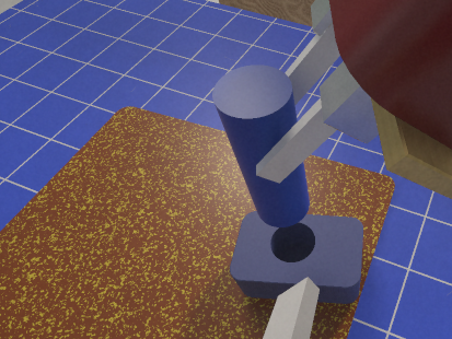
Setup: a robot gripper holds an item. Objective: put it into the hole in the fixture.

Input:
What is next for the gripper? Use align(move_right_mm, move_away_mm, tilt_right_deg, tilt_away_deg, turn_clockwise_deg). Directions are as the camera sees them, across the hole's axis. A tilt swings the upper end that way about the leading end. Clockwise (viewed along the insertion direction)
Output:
align(0.0, 0.1, 0, 0, 0)

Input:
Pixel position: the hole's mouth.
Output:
(293, 241)

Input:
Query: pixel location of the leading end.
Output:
(283, 204)

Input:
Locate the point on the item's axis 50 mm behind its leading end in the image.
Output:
(265, 139)

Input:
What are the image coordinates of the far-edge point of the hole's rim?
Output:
(288, 223)

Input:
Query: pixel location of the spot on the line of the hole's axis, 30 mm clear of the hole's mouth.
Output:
(286, 217)

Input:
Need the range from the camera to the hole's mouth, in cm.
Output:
23.1 cm

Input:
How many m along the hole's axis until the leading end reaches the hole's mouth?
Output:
0.0437 m

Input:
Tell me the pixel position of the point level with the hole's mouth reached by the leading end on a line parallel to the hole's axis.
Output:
(293, 241)
